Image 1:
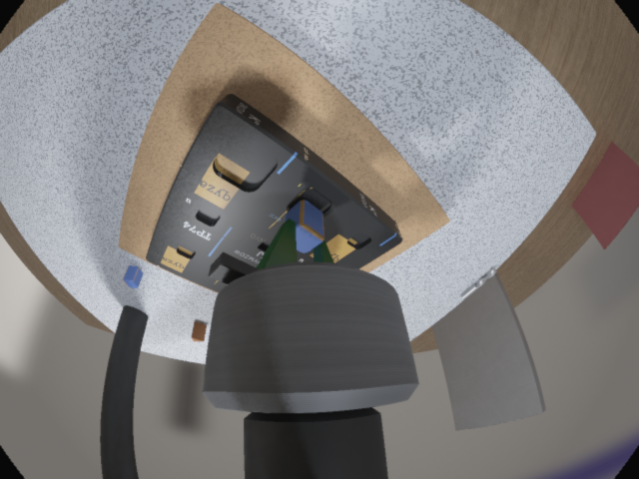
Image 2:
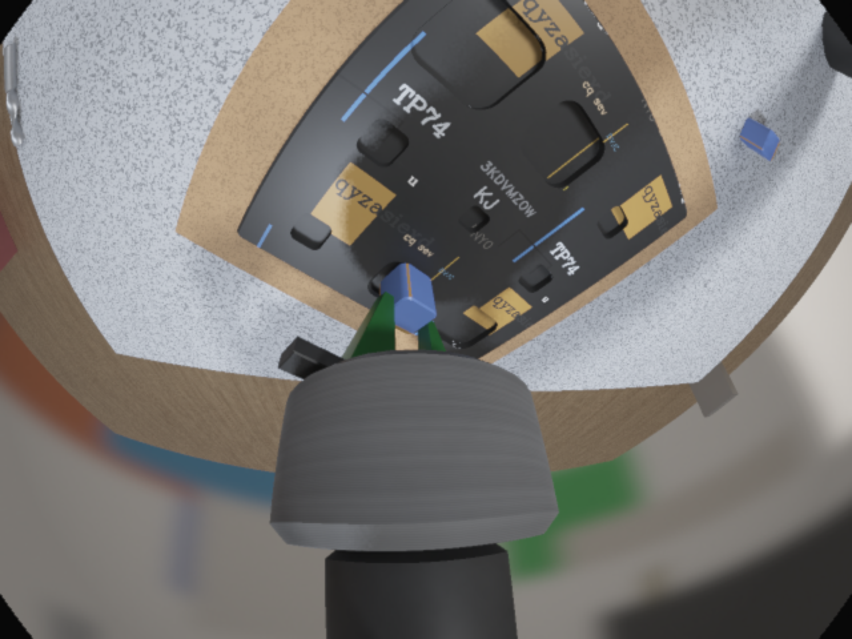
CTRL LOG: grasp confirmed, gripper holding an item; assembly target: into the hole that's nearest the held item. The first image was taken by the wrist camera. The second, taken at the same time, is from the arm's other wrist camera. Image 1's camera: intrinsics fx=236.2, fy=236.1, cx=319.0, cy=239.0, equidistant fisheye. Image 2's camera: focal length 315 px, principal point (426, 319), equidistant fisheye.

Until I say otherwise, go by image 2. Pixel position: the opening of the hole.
(398, 286)

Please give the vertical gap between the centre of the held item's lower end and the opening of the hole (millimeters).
2 mm

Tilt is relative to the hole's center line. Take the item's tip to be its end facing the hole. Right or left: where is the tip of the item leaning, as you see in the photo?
left

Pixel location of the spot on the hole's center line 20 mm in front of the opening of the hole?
(398, 315)

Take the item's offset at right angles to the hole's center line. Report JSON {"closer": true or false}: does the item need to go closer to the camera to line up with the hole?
{"closer": false}

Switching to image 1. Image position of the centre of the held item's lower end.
(304, 214)

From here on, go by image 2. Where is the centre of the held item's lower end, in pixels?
(405, 281)

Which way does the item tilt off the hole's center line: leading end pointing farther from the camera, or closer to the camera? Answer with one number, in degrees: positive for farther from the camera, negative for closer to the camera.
-2

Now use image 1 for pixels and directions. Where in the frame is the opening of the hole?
(310, 207)

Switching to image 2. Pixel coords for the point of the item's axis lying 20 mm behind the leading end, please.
(408, 312)

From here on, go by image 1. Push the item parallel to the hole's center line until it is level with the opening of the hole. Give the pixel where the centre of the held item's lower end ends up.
(304, 213)

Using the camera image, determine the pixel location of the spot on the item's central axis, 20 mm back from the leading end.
(303, 235)

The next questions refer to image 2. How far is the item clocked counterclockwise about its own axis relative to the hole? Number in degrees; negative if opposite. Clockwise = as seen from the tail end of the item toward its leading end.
-2

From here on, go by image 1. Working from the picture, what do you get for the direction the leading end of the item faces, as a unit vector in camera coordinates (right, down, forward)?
[-0.02, -0.71, 0.70]

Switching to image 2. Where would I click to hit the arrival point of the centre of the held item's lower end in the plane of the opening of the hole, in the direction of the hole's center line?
(405, 279)

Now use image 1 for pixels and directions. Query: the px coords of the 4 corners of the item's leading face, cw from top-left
(285, 214), (303, 198), (323, 214), (305, 228)
